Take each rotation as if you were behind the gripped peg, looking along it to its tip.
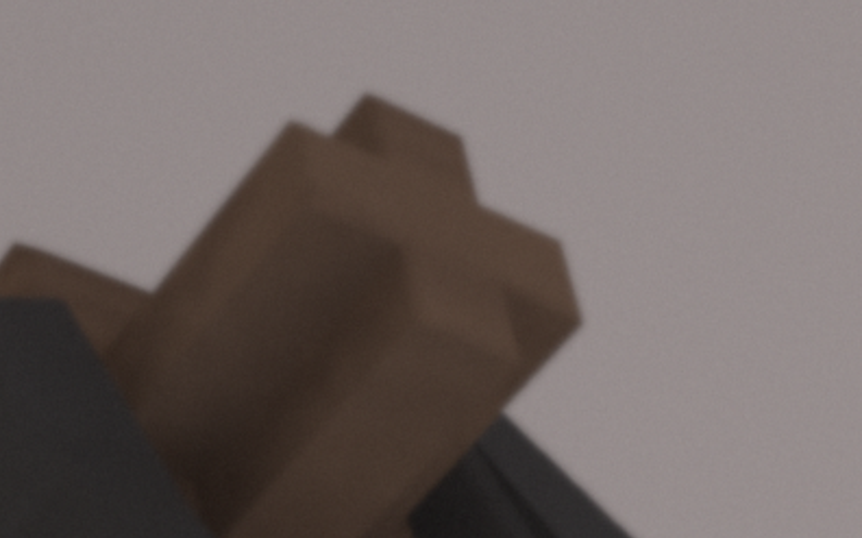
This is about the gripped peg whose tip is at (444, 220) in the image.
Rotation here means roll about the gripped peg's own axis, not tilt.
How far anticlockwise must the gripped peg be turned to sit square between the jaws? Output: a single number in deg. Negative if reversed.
-25
